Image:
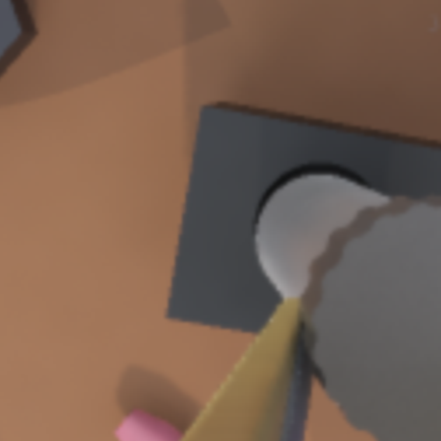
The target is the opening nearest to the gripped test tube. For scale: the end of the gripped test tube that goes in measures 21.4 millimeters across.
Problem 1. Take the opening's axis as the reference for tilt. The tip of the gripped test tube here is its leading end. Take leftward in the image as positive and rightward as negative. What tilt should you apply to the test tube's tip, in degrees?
-7.4°

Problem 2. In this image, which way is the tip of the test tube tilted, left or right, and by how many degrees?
Left, 7.4 degrees

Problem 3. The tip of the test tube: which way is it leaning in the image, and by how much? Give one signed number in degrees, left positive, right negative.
7.4°

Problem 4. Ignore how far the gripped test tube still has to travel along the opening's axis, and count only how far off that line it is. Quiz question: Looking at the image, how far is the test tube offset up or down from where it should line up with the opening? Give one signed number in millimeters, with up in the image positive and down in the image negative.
-1.3 mm

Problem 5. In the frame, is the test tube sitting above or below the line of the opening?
Below
